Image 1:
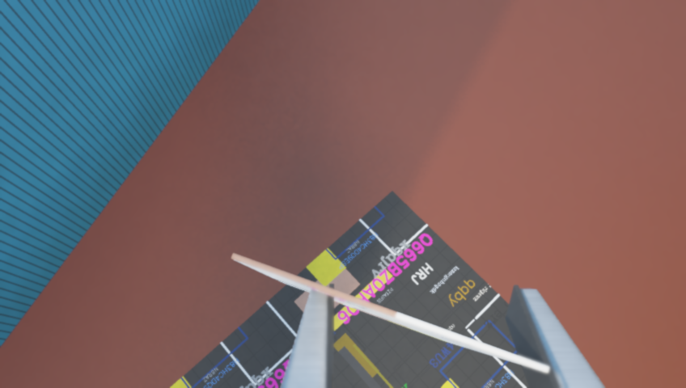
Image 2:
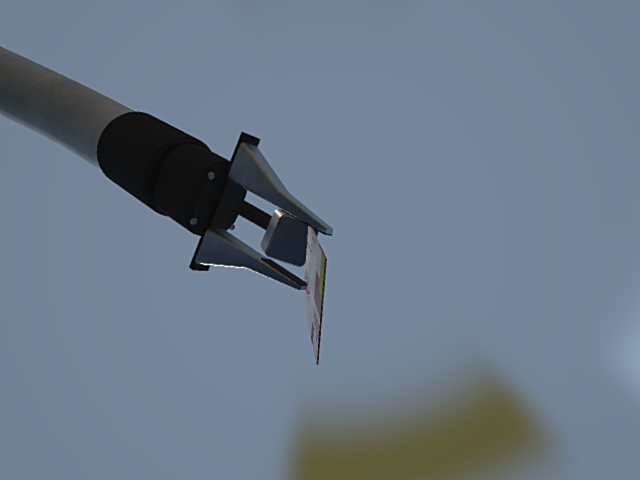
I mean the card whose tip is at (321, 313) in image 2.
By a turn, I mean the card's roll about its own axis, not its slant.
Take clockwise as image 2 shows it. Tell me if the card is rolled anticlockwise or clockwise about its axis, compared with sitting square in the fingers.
Anticlockwise
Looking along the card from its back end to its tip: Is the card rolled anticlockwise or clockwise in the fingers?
Clockwise
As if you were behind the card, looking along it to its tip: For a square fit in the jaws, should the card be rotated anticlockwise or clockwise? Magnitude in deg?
Anticlockwise, 19.1°
